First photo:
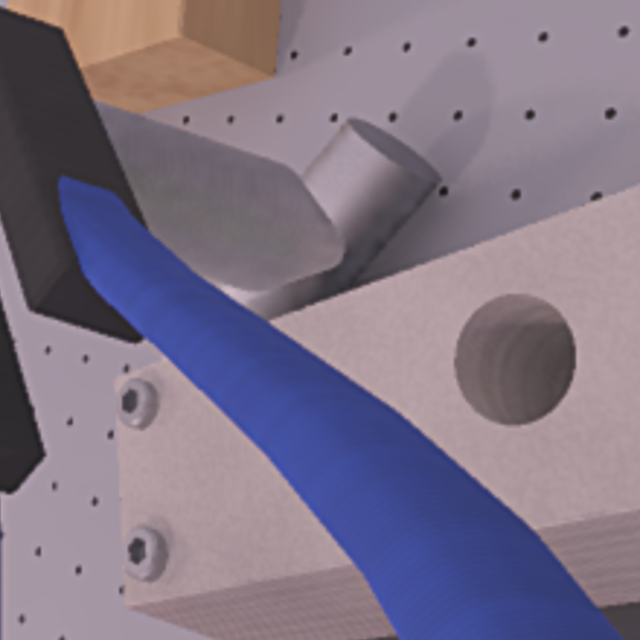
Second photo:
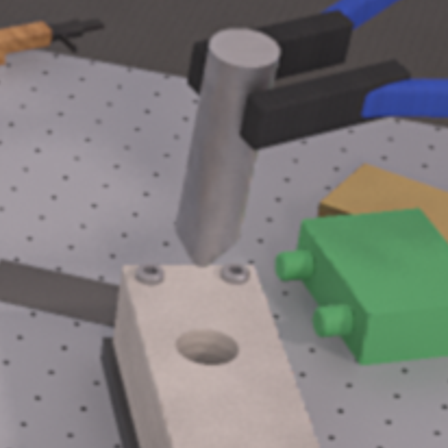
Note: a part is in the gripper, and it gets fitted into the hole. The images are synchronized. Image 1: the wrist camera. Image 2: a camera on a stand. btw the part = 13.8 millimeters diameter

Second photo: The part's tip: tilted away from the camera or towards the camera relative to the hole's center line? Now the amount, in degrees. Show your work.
Tip at (201, 261)
50 mm back along its center line: (241, 63)
If it were straight, that would be at (231, 51)
The difference has a component of 10.2 px towards the camera
At about 2.29 px/mm, that's 10.2 / 2.29 = 4.5 mm
Its tail end leans asin(4.5 / 50) = 5° that way, so its tip points away from the camera
Final answer: 5° away

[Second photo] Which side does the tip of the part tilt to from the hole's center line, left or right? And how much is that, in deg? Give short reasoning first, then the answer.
Tip at (201, 261)
50 mm back along its center line: (241, 63)
If it were straight, that would be at (231, 51)
The difference has a component of 11.5 px right
At about 5.07 px/mm, that's 11.5 / 5.07 = 2.3 mm
Its tail end leans asin(2.3 / 50) = 3° that way, so its tip points left
Final answer: 3° left

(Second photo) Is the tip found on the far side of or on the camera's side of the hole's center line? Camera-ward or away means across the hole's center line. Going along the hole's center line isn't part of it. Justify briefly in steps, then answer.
The second photo: tip at (201, 261), hole at (207, 347)
The first photo: tip at (330, 249), hole at (512, 358)
Let g be the gap along the axis, d the offset away from the second photo's camera, and s the offset to the right in the second photo
s ≈ -4.0 mm
In the second photo it looks 17.9 mm out along the axis: 0.83 g + 0.56 d = 17.9
In the first photo it looks 17.6 mm out along the axis: 0.68 g - 0.69 d - 0.27 s = 17.6
Solving: g = 22.7 mm, d = -1.6 mm
Final answer: camera's side
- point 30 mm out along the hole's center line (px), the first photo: (284, 261)
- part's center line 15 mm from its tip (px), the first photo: (204, 207)
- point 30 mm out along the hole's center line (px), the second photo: (224, 231)
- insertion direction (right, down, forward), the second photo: [-0.02, 0.79, 0.61]
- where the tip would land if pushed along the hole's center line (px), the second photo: (188, 348)
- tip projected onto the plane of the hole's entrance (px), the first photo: (499, 321)
